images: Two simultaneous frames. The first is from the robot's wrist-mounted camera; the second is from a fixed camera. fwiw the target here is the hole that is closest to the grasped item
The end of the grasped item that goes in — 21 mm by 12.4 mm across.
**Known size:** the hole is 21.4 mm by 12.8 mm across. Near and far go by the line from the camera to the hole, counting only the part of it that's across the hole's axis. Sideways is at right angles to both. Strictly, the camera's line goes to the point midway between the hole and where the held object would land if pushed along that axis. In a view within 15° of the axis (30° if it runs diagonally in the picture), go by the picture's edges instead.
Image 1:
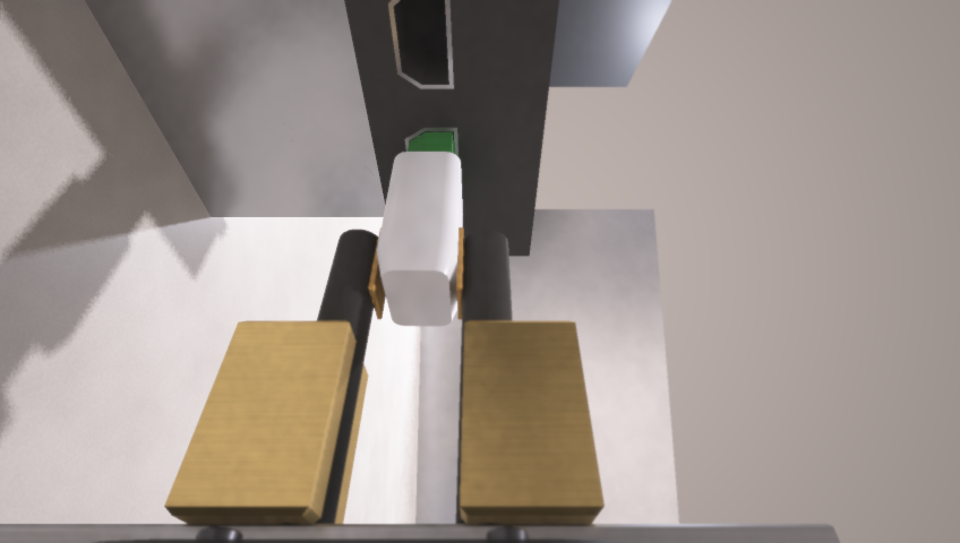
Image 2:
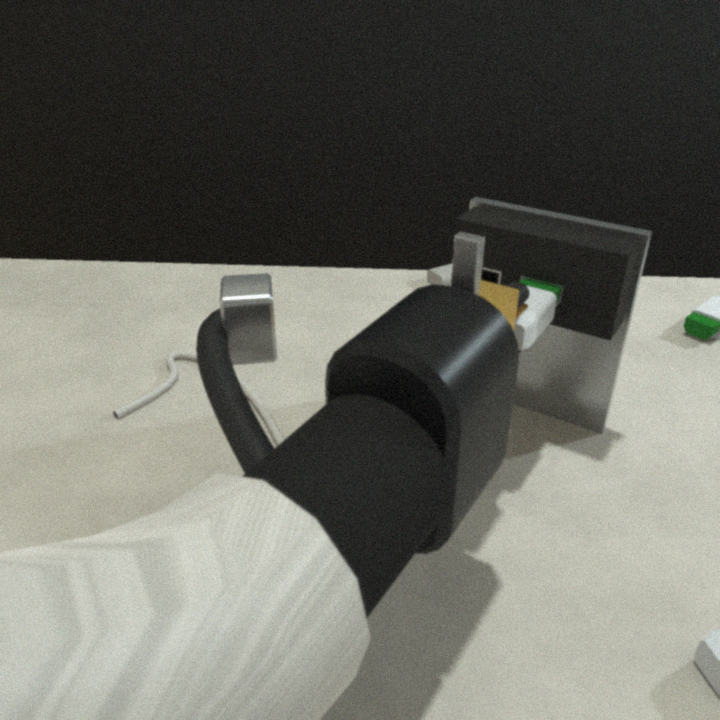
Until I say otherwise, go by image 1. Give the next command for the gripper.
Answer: It's lined up and straight, so slide it straight in.
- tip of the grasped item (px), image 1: [433, 163]
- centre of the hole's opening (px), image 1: [433, 162]
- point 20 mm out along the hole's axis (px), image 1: [428, 208]
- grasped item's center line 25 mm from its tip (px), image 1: [426, 221]
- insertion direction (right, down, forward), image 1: [0.00, -0.76, 0.65]
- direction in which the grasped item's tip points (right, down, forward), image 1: [0.00, -0.76, 0.65]
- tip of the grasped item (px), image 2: [540, 293]
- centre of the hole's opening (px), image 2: [540, 293]
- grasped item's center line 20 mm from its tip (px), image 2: [526, 308]
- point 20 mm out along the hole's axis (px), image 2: [526, 308]
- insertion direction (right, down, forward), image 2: [0.54, -0.45, 0.71]
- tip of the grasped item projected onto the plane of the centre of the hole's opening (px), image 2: [540, 293]
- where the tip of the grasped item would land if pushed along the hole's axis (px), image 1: [433, 162]
